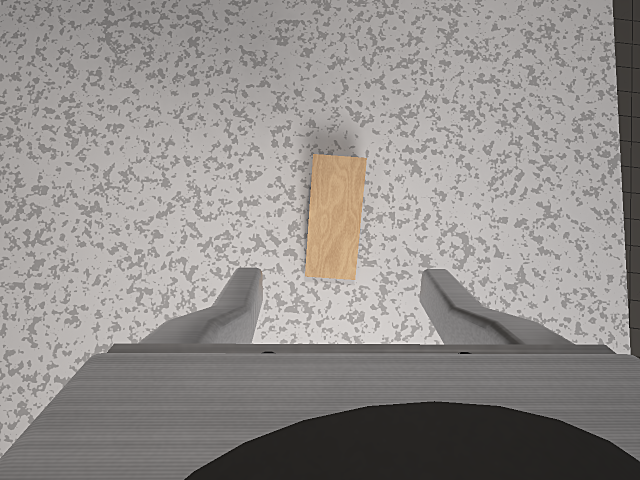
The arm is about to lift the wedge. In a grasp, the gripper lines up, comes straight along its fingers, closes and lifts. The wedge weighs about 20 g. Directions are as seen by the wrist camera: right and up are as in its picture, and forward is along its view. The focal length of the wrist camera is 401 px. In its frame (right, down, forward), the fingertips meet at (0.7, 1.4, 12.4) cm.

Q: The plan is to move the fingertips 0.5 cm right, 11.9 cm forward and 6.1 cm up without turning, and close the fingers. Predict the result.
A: It's held firmly, and lifts cleanly.

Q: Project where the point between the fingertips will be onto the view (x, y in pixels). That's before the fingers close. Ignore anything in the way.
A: (338, 163)

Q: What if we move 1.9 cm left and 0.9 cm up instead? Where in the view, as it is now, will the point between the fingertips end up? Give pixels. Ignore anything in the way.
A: (281, 257)

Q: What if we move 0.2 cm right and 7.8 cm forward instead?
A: (337, 268)
